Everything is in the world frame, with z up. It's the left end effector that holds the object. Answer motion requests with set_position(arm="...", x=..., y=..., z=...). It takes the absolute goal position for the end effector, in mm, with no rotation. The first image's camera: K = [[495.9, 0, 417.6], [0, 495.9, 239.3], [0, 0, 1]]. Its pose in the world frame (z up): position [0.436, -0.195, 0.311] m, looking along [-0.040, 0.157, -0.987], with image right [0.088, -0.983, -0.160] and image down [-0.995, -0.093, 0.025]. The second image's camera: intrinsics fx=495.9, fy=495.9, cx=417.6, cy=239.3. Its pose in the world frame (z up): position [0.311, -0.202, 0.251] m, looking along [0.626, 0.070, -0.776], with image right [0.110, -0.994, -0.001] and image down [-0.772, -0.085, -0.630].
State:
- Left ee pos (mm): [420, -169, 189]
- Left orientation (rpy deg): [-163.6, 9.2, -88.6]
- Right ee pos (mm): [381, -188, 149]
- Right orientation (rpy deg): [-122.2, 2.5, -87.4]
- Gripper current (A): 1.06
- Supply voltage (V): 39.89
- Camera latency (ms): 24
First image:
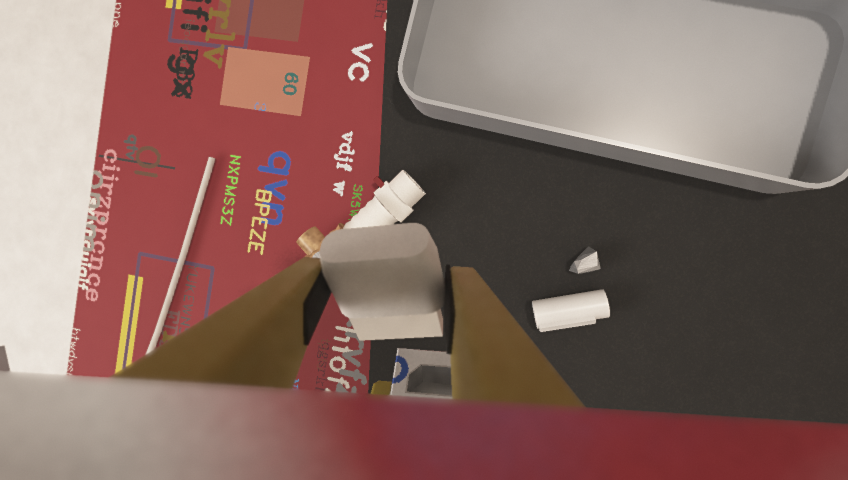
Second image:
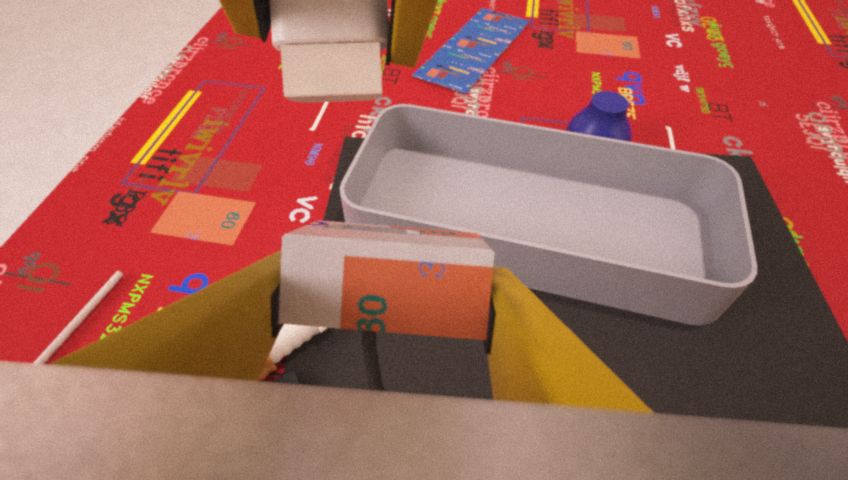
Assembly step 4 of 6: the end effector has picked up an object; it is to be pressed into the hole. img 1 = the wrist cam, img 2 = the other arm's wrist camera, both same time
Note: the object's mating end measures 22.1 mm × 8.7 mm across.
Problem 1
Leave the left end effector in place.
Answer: set_position(arm="left", x=420, y=-169, z=189)
